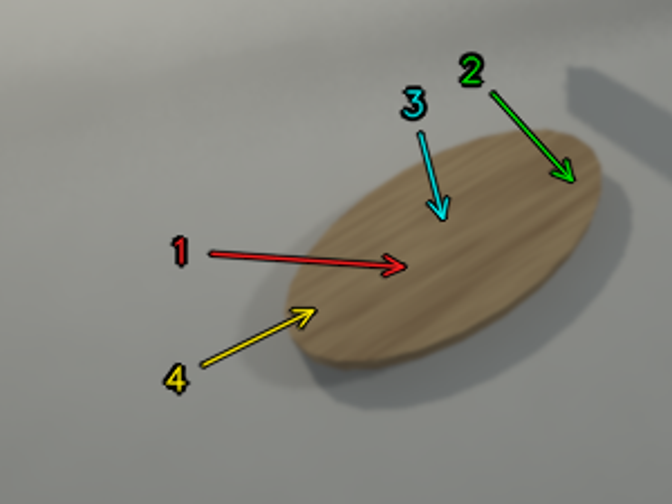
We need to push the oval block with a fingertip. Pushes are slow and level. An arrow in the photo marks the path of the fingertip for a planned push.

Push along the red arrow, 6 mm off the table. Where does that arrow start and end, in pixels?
From [211, 253] to [402, 266]

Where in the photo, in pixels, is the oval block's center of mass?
[451, 242]

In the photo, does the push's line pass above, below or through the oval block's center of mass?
Below it

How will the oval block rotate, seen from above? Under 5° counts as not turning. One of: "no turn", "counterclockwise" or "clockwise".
counterclockwise
